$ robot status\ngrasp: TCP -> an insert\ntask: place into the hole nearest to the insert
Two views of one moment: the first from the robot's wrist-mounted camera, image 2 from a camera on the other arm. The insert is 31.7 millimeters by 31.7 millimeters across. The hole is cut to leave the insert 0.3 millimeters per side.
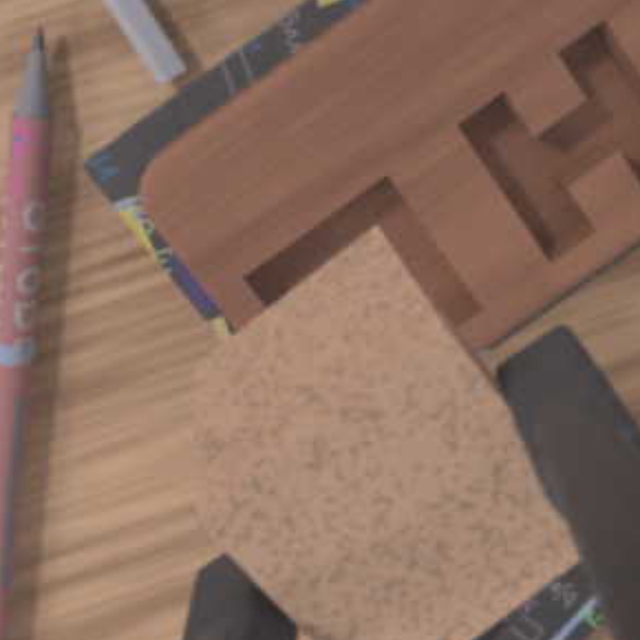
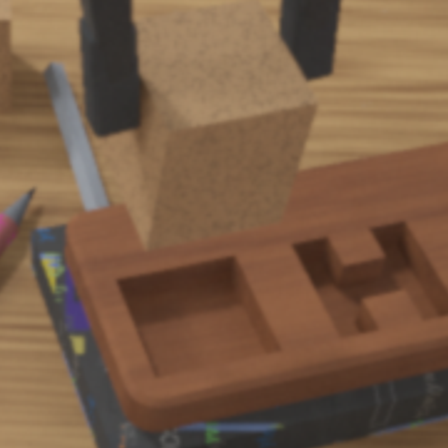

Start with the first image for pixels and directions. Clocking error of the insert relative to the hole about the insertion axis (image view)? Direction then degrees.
CCW 2 deg
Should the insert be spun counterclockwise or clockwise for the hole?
Clockwise
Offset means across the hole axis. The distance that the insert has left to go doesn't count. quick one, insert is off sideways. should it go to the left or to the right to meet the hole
to the right
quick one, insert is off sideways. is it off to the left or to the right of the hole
to the left
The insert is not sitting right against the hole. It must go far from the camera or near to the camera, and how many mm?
Far from the camera, by 4.0 mm.
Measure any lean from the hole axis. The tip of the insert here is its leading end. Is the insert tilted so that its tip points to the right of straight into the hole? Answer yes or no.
no
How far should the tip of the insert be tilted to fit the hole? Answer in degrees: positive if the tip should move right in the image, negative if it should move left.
+2°
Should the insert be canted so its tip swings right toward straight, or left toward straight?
Right
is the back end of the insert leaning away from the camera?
yes
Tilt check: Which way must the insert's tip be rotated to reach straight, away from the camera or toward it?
The tip must be rotated 3° away from the camera.
